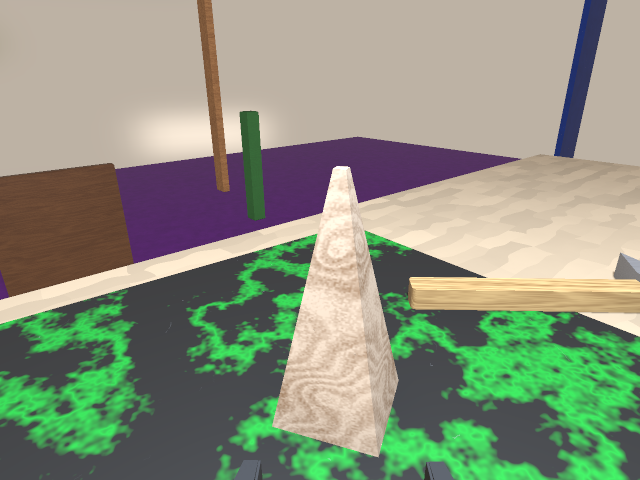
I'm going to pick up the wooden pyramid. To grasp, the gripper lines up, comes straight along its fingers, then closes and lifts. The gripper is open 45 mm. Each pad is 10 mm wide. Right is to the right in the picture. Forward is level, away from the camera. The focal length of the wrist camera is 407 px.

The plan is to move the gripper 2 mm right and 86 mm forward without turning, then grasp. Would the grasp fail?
Yes
